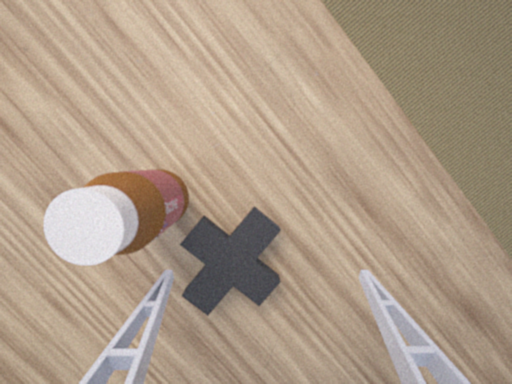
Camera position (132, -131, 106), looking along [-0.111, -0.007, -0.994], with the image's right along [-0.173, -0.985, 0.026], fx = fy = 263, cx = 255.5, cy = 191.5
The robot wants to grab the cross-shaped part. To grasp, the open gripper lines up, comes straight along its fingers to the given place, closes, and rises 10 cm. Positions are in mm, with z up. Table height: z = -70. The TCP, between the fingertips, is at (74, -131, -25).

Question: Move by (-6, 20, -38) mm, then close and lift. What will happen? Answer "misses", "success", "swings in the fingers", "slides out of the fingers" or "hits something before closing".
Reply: success
